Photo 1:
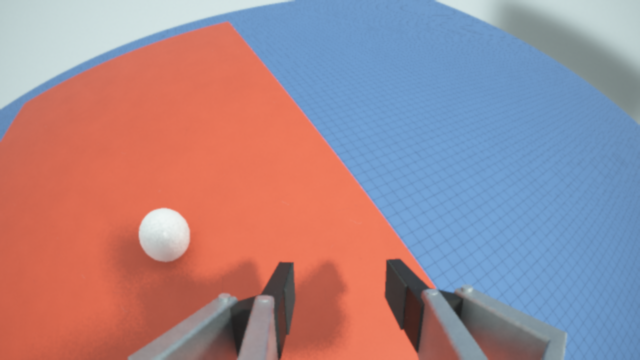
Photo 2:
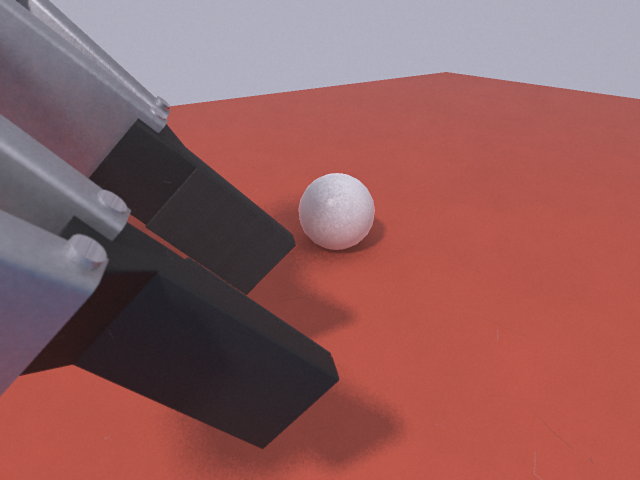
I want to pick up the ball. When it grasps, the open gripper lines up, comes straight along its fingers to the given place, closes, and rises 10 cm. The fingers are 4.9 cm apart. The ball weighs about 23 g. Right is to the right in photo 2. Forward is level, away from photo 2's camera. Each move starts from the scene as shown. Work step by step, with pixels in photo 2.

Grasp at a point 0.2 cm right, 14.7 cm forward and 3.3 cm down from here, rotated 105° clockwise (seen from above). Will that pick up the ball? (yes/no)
Open fingertips: (263, 208) and (349, 210)
Their height above the table: 1.9 cm
Way in: a finger hits the ball at (350, 182).
Answer: no

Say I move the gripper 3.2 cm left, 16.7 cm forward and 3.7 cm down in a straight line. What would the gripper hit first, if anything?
Path of the gripper's tip: (280, 318) to (250, 203)
Height above the table: 5.1 cm to 1.4 cm
Nothing is in the way.
Answer: Nothing

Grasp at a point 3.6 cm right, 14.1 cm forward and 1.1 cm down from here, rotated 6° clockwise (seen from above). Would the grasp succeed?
Open fingertips: (359, 161) and (376, 192)
Their height above the table: 4.1 cm
Way in: clear.
The fingers overlap it by 1.3 cm from their tips.
They meet a corner or a slope.
That's too steep for friction to hold.
Answer: No.
